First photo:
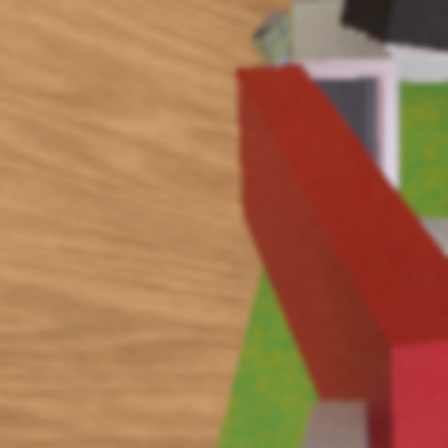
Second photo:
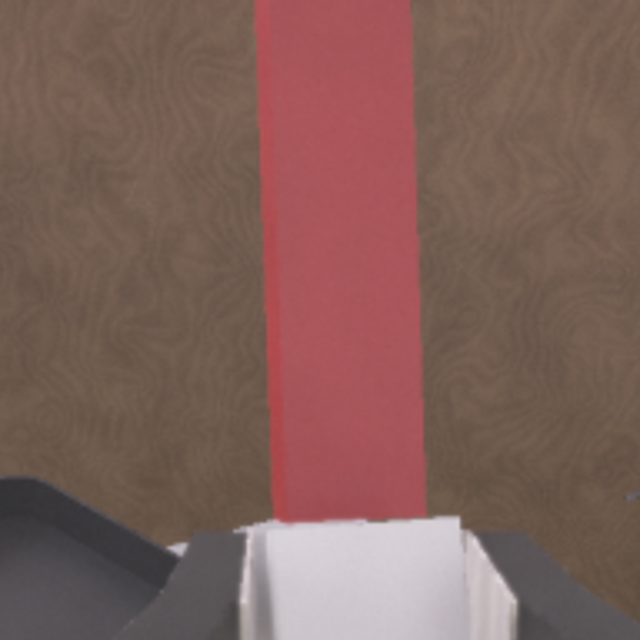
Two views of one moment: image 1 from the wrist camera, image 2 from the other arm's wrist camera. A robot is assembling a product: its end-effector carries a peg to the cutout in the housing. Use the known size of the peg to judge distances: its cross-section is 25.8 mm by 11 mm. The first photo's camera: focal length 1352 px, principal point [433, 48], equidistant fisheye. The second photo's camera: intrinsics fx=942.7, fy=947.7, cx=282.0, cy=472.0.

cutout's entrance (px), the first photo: [345, 153]
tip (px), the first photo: [271, 139]
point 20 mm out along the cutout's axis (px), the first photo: [349, 193]
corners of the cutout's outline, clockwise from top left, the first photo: [309, 80], [377, 78], [379, 223], [313, 225]
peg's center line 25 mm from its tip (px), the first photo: [297, 187]
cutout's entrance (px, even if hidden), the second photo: [350, 528]
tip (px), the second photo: [348, 517]
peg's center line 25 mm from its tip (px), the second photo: [343, 380]
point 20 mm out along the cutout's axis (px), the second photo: [339, 412]
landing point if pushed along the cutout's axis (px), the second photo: [350, 533]
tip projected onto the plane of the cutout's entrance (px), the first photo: [271, 134]
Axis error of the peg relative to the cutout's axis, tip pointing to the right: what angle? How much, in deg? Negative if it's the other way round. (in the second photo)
-4
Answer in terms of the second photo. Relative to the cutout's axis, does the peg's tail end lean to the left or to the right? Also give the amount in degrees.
4° right
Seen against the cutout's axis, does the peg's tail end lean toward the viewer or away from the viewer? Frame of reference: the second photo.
toward
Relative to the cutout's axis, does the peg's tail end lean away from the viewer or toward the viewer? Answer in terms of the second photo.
toward
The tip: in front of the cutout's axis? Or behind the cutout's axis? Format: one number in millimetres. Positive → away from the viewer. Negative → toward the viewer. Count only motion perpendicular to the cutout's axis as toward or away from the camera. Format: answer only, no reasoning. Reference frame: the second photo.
13.0
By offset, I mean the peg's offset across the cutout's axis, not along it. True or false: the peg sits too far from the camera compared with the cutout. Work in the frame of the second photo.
True
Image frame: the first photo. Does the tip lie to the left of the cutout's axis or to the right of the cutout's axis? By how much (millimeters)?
12.4 mm left
